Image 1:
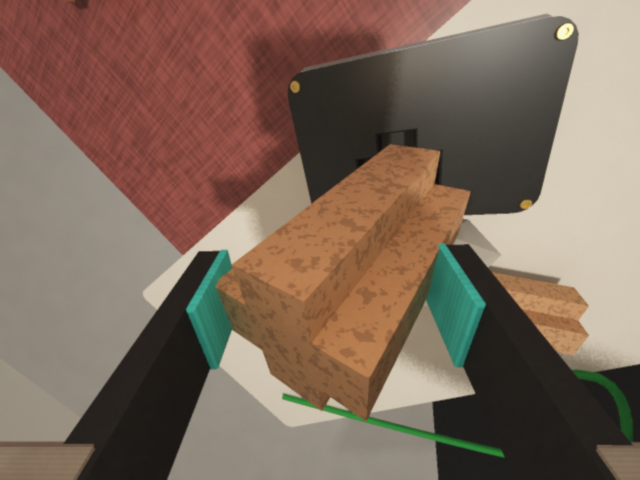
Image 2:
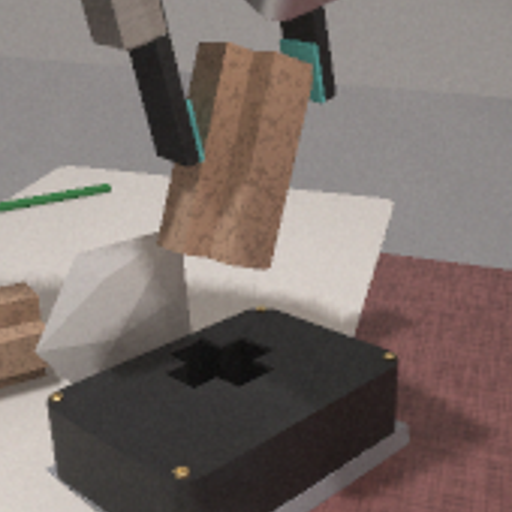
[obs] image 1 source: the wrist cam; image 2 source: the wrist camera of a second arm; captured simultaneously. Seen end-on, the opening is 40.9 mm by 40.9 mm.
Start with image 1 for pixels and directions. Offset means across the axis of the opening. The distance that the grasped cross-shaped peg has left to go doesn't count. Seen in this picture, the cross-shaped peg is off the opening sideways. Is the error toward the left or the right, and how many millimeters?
Toward the right, 4.4 mm
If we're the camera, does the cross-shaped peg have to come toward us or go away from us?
away from us
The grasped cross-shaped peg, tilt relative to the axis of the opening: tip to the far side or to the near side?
near side
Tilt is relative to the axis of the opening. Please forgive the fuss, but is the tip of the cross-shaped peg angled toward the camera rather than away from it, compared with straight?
Yes
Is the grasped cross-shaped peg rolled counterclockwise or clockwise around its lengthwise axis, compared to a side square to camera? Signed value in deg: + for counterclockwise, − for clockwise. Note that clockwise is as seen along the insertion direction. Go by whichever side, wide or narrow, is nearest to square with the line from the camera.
+28
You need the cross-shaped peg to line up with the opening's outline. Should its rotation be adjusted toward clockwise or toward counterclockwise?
It should be adjusted toward counterclockwise.
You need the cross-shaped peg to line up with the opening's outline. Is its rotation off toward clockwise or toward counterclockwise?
It's off toward clockwise.
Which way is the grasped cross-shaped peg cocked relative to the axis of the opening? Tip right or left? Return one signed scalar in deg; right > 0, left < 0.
+21
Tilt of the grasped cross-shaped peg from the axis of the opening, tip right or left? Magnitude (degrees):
right, 21°
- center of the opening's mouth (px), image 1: [397, 173]
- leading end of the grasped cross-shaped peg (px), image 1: [407, 200]
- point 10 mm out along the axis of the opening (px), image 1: [397, 180]
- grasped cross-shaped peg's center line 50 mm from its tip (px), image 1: [337, 283]
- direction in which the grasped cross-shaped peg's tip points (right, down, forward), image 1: [0.57, -0.53, 0.63]
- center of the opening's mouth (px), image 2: [218, 360]
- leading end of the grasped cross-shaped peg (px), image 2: [214, 256]
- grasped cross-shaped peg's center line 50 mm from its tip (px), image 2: [244, 119]
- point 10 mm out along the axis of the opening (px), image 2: [217, 337]
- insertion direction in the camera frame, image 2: [0.03, 0.92, 0.39]
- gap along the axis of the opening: 46.1 mm
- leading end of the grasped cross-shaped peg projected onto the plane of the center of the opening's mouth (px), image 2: [220, 369]
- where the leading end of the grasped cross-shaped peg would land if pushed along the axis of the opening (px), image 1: [406, 161]
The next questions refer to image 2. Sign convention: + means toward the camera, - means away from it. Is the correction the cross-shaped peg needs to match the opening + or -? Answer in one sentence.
The correction is -.
